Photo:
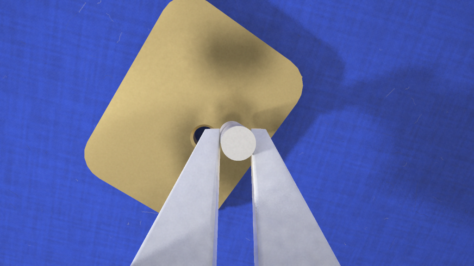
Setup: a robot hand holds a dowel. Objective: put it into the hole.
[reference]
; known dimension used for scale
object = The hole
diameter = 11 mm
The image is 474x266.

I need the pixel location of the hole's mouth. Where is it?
(204, 138)

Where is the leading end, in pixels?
(231, 133)

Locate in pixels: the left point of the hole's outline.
(193, 135)

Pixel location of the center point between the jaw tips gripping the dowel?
(235, 133)

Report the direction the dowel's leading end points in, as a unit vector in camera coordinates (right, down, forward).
[-0.07, -0.06, 1.00]

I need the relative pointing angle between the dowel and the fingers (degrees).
48°

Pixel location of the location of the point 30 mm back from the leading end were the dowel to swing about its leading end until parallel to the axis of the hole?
(230, 157)

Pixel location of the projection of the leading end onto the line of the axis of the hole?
(202, 145)

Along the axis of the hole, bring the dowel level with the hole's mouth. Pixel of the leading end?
(232, 127)

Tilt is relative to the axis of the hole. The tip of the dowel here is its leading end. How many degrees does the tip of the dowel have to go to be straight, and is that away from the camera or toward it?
11°, toward the camera

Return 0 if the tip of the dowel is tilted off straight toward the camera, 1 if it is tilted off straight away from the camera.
1

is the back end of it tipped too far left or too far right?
right

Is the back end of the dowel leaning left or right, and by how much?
Right, 2°

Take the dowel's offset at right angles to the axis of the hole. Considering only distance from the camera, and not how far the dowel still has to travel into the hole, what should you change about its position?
Move it farther from the camera

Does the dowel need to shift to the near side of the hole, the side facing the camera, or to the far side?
far
